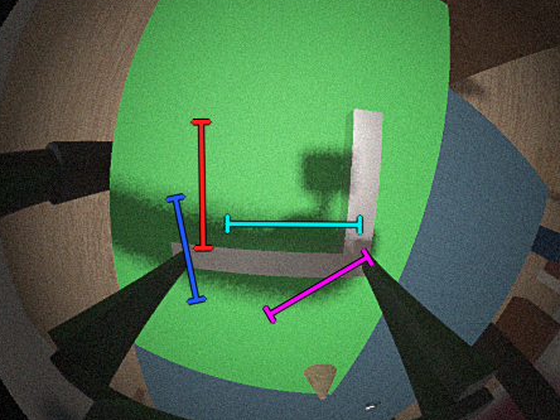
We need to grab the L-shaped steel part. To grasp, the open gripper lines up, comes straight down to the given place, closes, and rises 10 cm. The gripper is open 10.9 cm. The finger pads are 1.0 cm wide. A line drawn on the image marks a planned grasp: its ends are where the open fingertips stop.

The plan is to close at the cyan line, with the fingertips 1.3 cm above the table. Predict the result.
A finger hits the L-shaped steel part on the way in.
